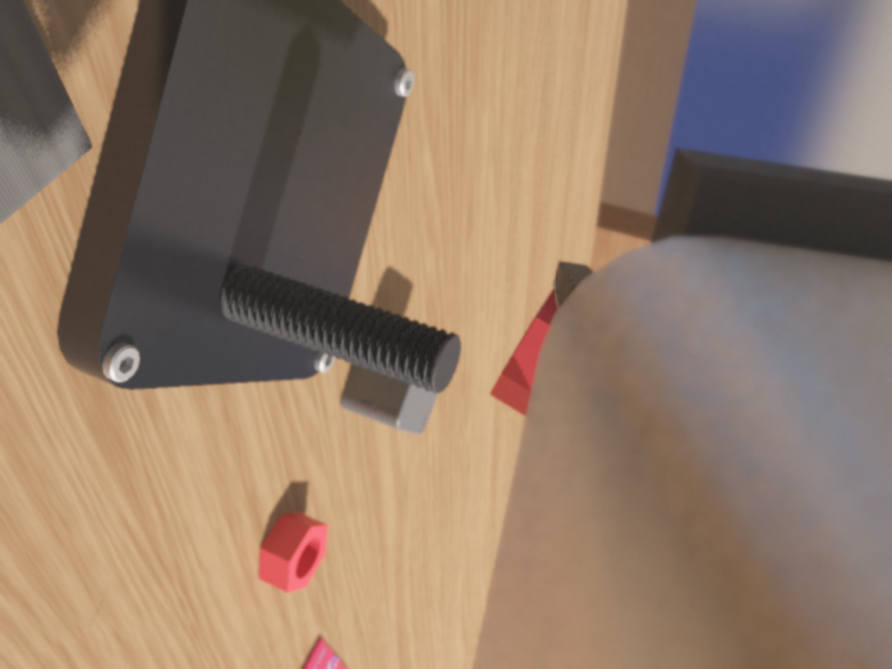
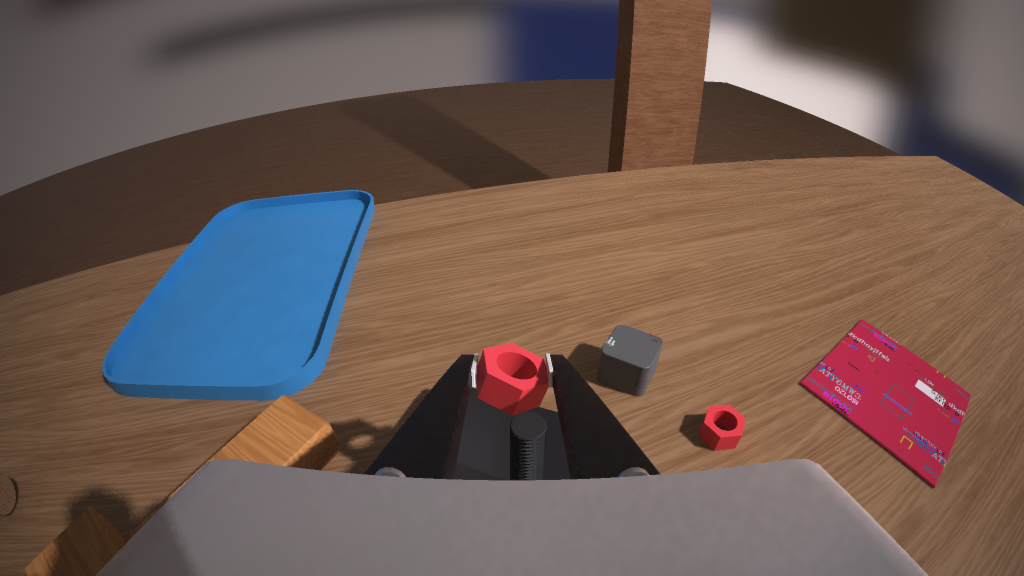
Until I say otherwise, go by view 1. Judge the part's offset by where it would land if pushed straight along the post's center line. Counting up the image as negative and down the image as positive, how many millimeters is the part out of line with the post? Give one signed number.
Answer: -8.0 mm
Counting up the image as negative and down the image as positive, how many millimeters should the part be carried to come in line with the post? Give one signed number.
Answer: +8.0 mm
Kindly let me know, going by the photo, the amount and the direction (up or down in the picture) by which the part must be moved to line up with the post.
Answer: Down, 8.0 mm
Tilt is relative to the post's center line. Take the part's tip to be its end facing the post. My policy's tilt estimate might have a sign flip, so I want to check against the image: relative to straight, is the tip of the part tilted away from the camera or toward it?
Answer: The tip is tilted toward the camera.
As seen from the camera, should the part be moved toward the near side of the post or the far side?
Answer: near
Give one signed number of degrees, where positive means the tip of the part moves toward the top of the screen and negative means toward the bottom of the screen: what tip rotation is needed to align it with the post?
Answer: -13
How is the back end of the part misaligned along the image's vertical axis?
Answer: Tilted down
